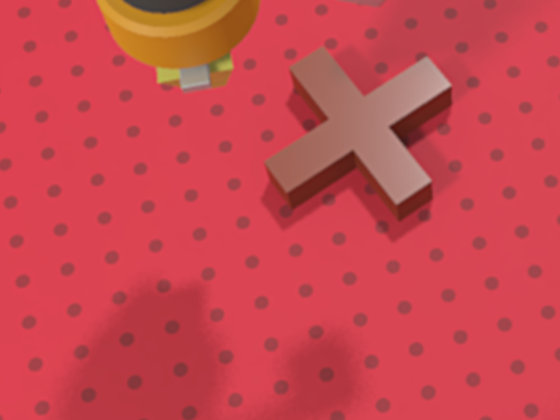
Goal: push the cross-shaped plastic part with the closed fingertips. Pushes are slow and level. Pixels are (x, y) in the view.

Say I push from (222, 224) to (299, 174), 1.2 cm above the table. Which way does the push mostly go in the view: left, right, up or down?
right

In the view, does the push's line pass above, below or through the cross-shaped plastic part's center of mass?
Through it

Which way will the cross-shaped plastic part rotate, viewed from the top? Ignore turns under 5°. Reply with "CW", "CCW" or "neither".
neither
